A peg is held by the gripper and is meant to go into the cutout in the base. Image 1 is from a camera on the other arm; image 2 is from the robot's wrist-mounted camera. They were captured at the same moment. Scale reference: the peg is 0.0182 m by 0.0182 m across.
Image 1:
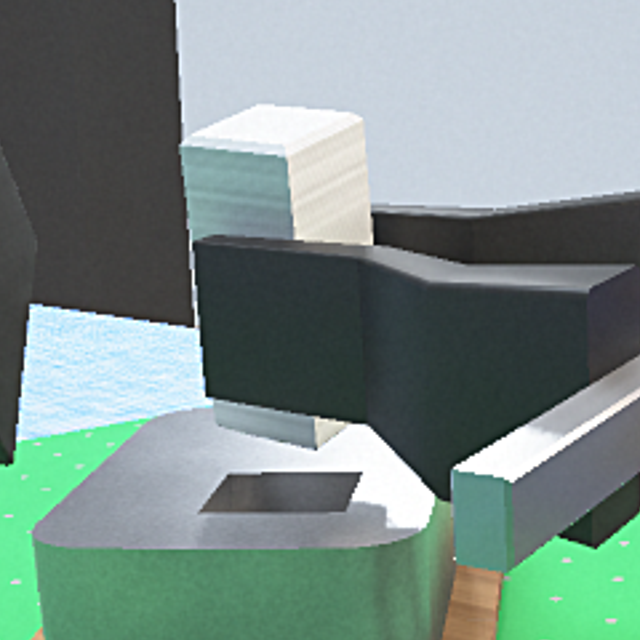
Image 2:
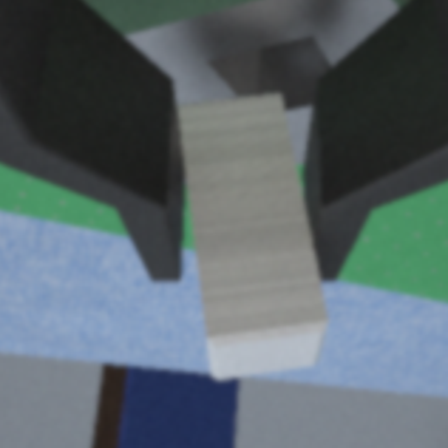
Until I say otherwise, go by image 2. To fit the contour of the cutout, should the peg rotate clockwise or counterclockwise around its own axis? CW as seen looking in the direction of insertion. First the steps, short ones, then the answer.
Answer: Across its tip, its midline runs from (186, 130) to (272, 120)
Matched to the cutout, that would run from (192, 140) to (268, 109)
So it's rolled about 27° clockwise
=> counterclockwise

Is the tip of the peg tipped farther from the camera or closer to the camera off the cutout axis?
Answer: farther

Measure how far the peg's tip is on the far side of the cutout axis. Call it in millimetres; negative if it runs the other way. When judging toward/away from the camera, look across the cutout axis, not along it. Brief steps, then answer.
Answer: Image 2: tip at (229, 125), cutout at (281, 80)
Image 1: tip at (302, 417), cutout at (283, 491)
Let g be the gap along the axis, d the offset away from image 2's camera, and s the offset to the right in image 2
s ≈ -9.1 mm
In image 2 it looks 8.6 mm out along the axis: 0.83 g + 0.56 d + 0.02 s = 8.6
In image 1 it looks 3.5 mm across the axis (right is positive): -0.78 d - 0.63 s = 3.5
Solving: g = 8.6 mm, d = 2.9 mm
=> 2.9

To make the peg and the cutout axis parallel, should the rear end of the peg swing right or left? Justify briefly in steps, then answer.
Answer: Tip at (229, 125)
30 mm back along its center line: (253, 270)
If it were straight, that would be at (217, 279)
The difference has a component of 35.9 px right
At about 5.98 px/mm, that's 35.9 / 5.98 = 6.0 mm
Its rear end leans asin(6.0 / 30) = 12° that way, so its tip points left
=> left

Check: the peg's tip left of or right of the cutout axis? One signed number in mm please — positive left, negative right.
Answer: 9.1

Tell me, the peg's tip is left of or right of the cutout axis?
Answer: left

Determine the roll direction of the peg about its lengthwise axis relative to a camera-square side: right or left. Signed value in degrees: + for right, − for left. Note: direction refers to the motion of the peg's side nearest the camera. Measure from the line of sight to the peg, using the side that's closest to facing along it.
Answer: 4
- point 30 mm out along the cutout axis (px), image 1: (270, 285)
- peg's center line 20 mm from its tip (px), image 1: (288, 292)
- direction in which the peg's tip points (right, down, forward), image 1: [0.07, 0.92, 0.39]
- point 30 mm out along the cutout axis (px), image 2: (274, 228)
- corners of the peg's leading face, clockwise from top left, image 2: (183, 103), (273, 93), (270, 144), (189, 154)
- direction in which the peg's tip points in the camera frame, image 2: [-0.15, -0.86, 0.49]
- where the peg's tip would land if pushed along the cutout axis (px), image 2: (232, 85)
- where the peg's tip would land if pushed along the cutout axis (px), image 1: (305, 473)
